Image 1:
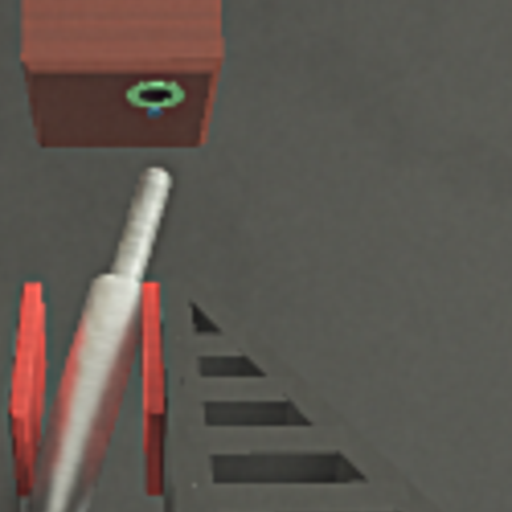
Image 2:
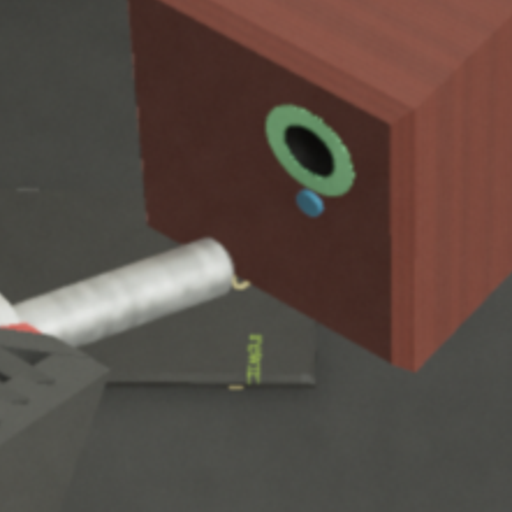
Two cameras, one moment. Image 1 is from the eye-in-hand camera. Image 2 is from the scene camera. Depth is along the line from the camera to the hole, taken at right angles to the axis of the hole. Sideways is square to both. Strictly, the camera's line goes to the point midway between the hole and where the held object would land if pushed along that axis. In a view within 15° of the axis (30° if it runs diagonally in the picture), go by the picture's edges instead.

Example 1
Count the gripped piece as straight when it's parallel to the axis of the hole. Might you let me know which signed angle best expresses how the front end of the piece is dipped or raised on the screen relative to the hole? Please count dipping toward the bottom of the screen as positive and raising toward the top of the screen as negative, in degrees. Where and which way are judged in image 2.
+20°
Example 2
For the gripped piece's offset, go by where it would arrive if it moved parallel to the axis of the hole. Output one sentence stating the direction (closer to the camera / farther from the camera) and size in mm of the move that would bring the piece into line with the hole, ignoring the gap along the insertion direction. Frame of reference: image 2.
Move it 2.1 mm closer to the camera.
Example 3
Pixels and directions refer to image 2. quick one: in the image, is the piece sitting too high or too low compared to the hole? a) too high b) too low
b
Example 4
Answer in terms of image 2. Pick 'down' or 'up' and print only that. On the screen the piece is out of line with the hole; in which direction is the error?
down
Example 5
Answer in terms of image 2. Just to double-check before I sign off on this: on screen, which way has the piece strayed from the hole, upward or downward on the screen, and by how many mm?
Downward, 1.3 mm
